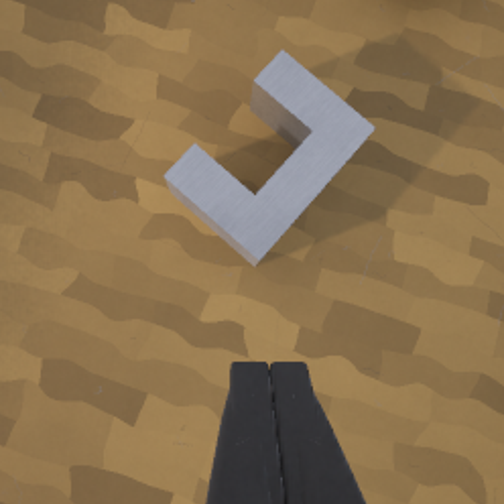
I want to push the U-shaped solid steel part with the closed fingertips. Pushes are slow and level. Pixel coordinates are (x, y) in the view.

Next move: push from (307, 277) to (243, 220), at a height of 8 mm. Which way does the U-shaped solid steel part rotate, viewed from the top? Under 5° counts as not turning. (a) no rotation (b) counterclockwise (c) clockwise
c
